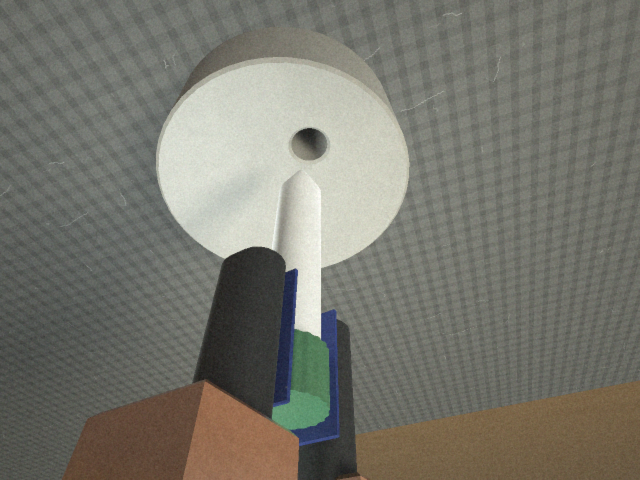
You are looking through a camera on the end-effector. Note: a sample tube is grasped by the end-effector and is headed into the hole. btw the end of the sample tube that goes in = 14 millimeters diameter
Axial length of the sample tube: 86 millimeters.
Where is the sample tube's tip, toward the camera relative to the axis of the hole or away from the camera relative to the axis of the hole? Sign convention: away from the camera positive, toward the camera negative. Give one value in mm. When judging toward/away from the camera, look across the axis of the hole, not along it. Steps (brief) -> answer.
Tip at (301, 174), hole at (309, 146)
Gap along the axis ≈ 21.9 mm
Pushed straight in, it lands at (300, 144)
Its miss has a component of 2.5 px toward the camera
Scale that way ≈ 2.26 px/mm
Offset = 2.5 / 2.26 = 1.1 mm
Answer: -1.1

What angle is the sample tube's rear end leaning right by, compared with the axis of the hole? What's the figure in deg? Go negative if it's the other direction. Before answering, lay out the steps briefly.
Tip at (301, 174)
50 mm back along its center line: (294, 277)
If it were straight, that would be at (303, 276)
The difference has a component of 9.3 px left
At about 3.78 px/mm, that's 9.3 / 3.78 = 2.5 mm
Its rear end leans asin(2.5 / 50) = 3° that way, so its tip points right
Answer: -3

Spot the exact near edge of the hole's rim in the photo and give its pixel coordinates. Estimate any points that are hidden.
(308, 129)

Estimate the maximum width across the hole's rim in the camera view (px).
36

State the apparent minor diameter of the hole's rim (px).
32

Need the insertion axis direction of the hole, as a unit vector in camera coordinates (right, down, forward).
[-0.05, -0.67, 0.74]

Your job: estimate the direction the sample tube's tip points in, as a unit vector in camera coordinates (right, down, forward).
[0.00, -0.67, 0.74]

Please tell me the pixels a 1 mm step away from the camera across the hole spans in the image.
2.2

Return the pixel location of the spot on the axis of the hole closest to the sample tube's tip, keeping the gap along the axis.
(311, 176)

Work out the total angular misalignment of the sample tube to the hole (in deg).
3
